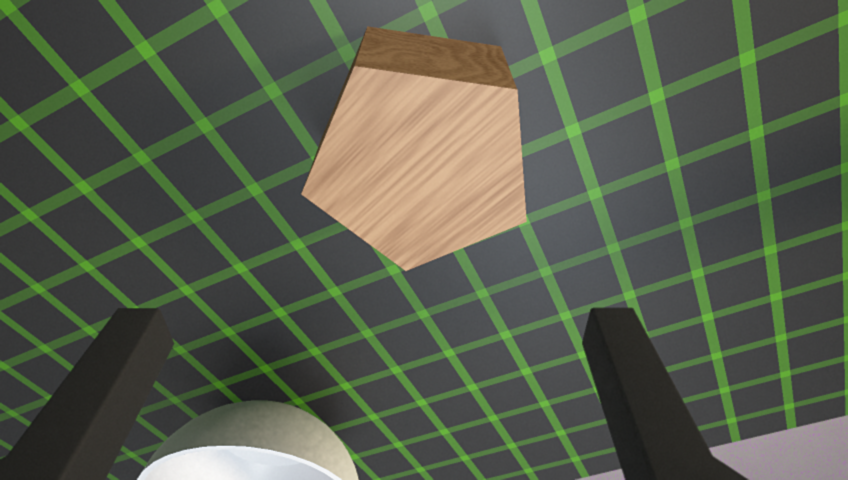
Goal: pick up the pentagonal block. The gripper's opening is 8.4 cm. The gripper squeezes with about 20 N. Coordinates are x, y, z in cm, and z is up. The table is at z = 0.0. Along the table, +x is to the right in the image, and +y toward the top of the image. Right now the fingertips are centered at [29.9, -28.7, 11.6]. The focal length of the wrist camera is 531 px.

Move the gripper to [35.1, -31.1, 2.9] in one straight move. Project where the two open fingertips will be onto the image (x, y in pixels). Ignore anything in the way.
[426, 197] and [660, 196]

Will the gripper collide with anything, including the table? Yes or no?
Yes
